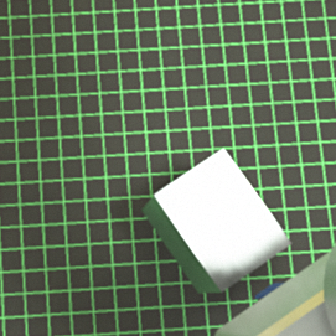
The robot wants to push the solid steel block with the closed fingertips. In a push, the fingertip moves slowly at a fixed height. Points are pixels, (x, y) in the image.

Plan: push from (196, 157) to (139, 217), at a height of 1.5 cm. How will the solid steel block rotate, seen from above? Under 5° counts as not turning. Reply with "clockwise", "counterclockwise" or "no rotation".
counterclockwise
